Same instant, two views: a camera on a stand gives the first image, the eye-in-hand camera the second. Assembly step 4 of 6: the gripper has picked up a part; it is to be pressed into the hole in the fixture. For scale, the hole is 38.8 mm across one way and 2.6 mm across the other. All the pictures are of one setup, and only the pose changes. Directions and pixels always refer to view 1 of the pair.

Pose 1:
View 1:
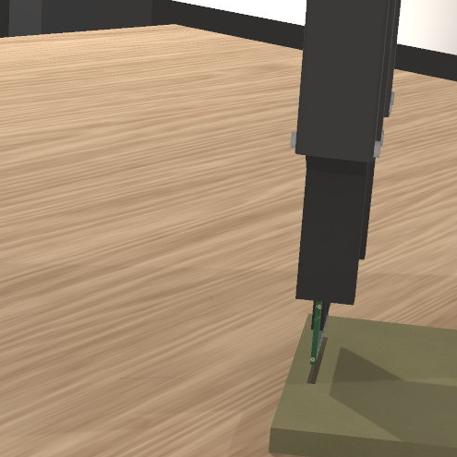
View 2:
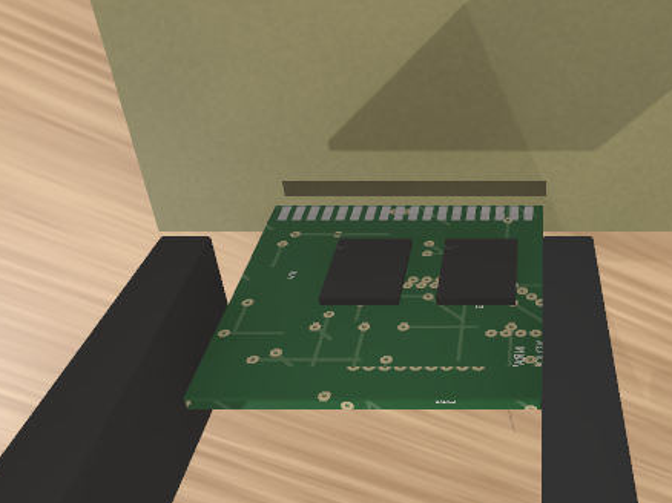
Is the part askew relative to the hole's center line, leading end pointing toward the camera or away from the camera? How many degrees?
0°
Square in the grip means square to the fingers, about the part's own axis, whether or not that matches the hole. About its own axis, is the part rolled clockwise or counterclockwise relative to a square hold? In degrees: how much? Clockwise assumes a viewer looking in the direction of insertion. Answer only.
0°
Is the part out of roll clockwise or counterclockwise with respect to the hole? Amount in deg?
0°
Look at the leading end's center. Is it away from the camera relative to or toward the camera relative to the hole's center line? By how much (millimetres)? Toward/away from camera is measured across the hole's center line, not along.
0.0 mm
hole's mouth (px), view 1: (317, 359)
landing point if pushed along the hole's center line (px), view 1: (317, 359)

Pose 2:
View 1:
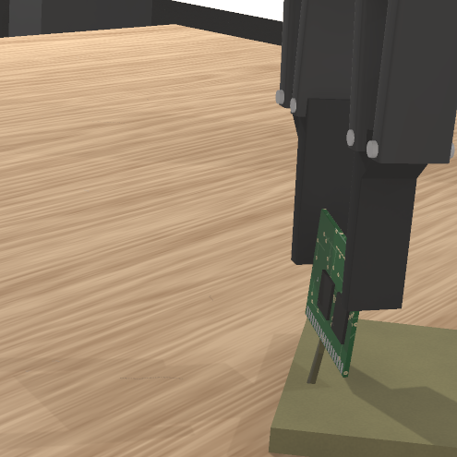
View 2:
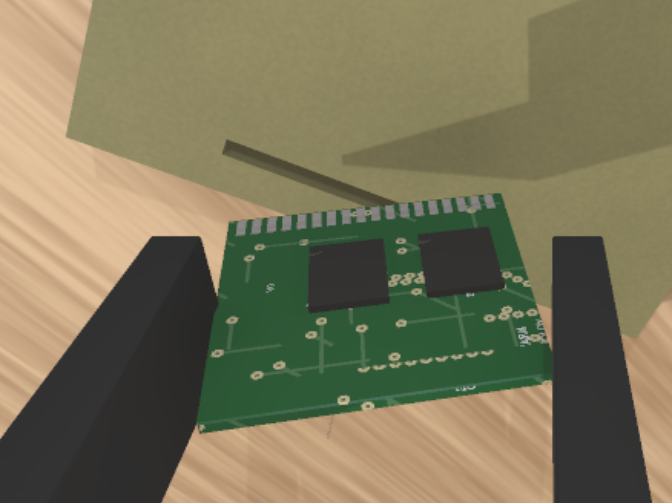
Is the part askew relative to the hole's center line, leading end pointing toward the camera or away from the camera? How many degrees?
away, 9°
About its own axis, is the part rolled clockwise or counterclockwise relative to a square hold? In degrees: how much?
0°
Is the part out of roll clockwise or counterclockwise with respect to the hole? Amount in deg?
counterclockwise, 26°
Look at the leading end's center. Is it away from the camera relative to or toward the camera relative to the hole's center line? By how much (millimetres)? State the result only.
toward, 2.3 mm
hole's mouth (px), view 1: (317, 359)
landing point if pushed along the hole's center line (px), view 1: (323, 362)

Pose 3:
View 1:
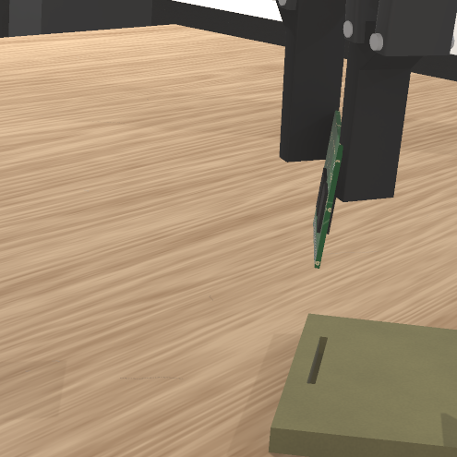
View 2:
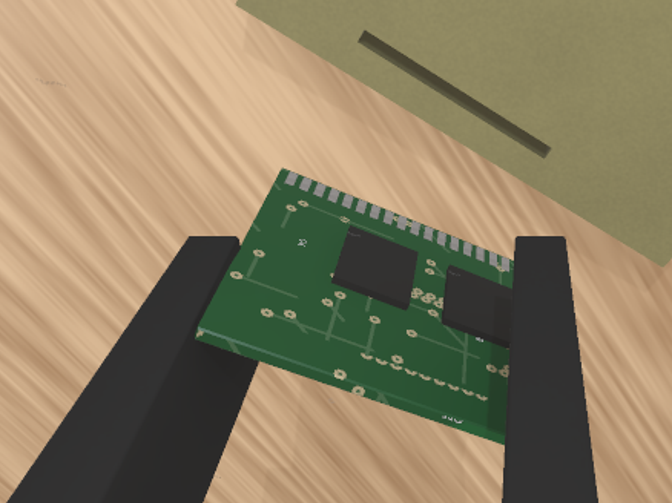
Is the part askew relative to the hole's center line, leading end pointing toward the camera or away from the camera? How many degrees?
away, 4°
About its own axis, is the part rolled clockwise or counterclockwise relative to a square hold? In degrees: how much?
clockwise, 26°
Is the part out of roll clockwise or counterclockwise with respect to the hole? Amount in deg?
counterclockwise, 7°
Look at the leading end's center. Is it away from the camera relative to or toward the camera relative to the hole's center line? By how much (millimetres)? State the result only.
toward, 0.2 mm
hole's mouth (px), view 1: (317, 359)
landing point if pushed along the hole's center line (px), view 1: (305, 358)

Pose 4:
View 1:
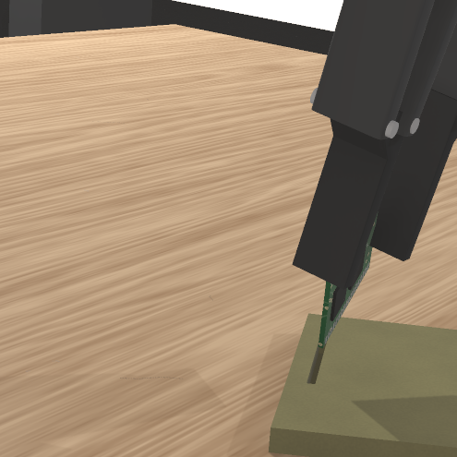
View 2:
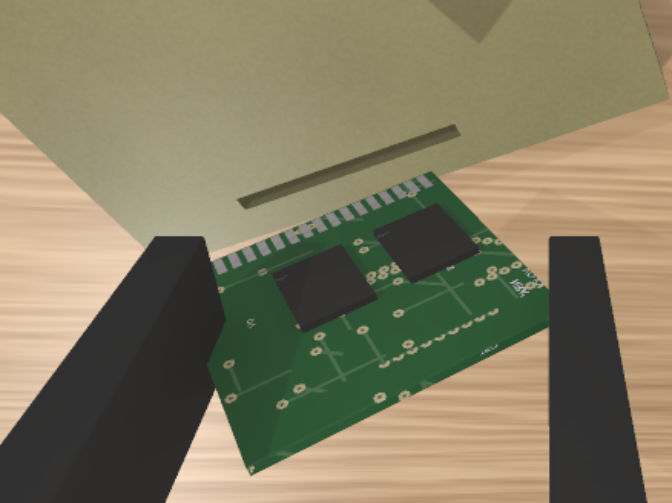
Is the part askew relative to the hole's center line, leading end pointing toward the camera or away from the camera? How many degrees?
away, 28°
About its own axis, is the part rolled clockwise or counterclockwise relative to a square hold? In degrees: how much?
counterclockwise, 9°
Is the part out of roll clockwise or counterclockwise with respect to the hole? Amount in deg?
clockwise, 15°
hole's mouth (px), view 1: (317, 359)
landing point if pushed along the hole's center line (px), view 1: (338, 361)

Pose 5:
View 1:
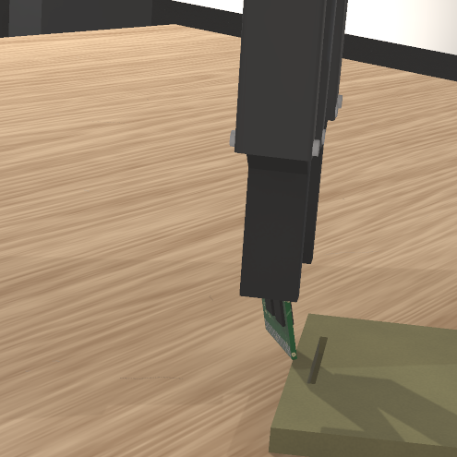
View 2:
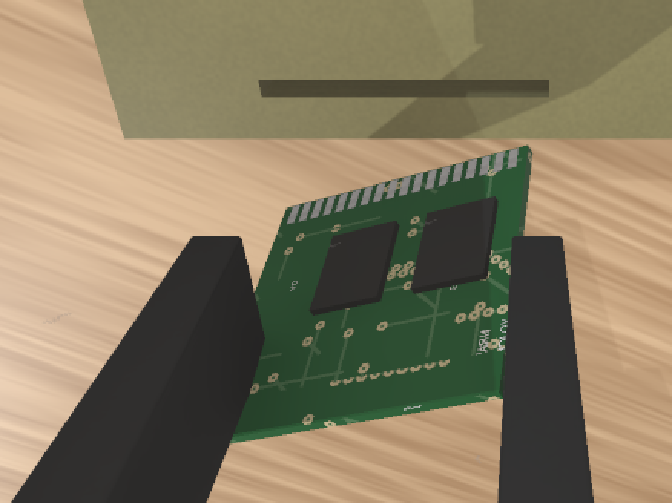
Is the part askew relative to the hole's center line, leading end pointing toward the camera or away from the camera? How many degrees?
toward, 5°
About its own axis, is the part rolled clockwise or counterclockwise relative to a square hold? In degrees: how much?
counterclockwise, 21°
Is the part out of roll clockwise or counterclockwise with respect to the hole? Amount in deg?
counterclockwise, 21°
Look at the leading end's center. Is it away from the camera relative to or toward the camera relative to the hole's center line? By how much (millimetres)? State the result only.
away, 1.7 mm
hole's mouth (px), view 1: (317, 359)
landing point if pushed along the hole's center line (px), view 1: (279, 354)

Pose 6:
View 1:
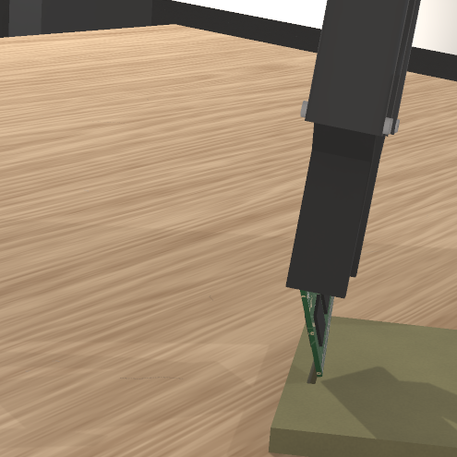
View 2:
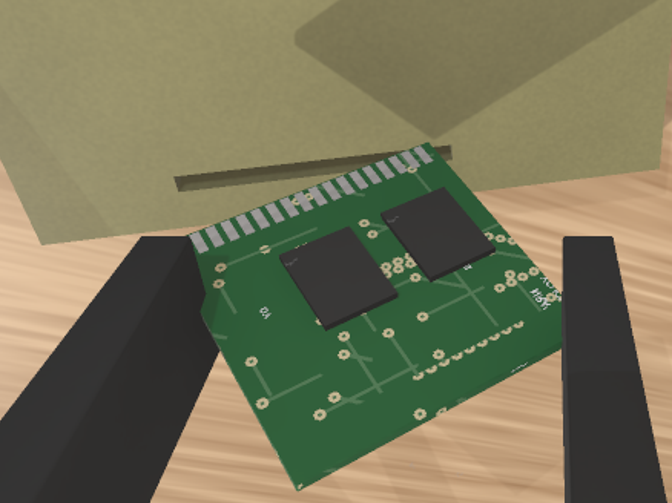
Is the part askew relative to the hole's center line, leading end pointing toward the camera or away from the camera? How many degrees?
away, 23°
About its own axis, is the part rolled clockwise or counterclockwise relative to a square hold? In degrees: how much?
clockwise, 5°
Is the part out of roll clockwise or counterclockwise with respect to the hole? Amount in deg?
clockwise, 1°
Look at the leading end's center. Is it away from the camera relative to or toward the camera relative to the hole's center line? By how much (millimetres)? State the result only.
away, 1.2 mm
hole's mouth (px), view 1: (317, 359)
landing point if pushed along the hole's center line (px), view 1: (324, 358)
